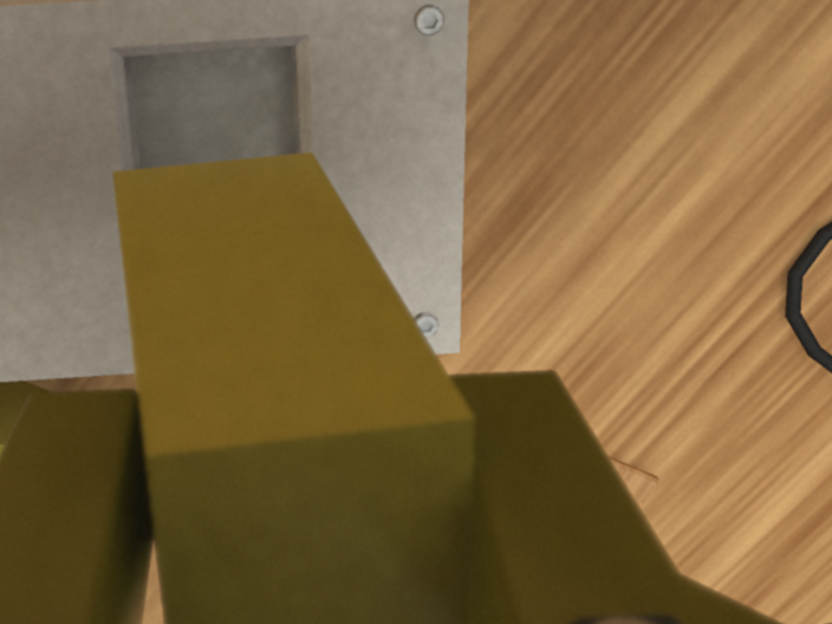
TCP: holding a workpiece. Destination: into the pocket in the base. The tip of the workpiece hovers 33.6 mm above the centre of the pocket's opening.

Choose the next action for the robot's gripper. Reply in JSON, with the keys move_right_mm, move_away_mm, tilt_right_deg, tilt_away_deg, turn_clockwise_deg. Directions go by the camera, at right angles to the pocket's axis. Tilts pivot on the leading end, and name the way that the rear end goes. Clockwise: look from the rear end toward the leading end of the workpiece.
{"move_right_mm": -0.1, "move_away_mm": -4.5, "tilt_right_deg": -6, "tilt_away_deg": 0, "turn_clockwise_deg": 0}

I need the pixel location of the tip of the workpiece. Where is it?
[219, 255]

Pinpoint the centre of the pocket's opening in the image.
[215, 138]

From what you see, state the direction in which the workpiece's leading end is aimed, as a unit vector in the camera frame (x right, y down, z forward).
[-0.13, -0.45, 0.89]

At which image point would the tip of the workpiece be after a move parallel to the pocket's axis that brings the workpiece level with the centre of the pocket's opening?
[216, 169]

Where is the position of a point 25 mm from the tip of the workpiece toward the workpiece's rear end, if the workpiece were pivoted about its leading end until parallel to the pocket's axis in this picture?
[222, 345]
